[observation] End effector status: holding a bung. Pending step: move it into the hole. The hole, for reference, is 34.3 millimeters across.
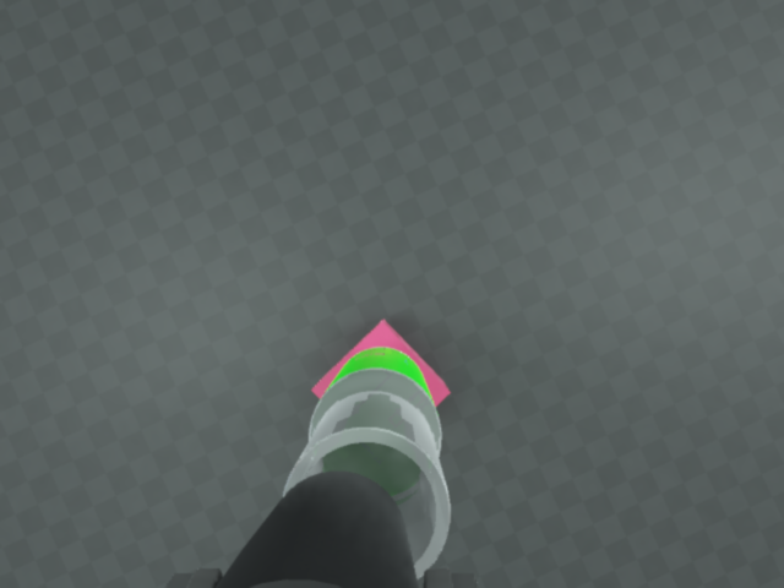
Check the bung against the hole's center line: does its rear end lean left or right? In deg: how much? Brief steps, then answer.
Leading end at x=337, y=540
10 mm back along its center line: x=329, y=575
If it were straight, that would be at x=329, y=575
The difference has a component of 0.1 px right
At about 5.31 px/mm, that's 0.1 / 5.31 = 0.0 mm
Its rear end leans asin(0.0 / 10) = 0° that way
Answer: 0 degrees
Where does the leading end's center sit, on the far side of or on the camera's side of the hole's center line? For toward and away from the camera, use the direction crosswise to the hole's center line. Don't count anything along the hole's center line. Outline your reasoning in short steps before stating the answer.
Leading end at x=337, y=540, hole at x=365, y=513
Gap along the axis ≈ 9.8 mm
Pushed straight in, it lands at x=343, y=514
Its miss has a component of 5.1 px away from the camera
Scale that way ≈ 4.16 px/mm
Offset = 5.1 / 4.16 = 1.2 mm
Answer: Far side
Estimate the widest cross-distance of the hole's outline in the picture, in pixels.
142 px
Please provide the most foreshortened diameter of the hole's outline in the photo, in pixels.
140 px
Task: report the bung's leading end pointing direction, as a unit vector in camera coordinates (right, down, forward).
[0.00, 0.01, 1.00]
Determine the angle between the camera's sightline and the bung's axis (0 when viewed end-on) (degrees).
34 degrees
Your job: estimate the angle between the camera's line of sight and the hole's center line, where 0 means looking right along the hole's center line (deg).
30 degrees
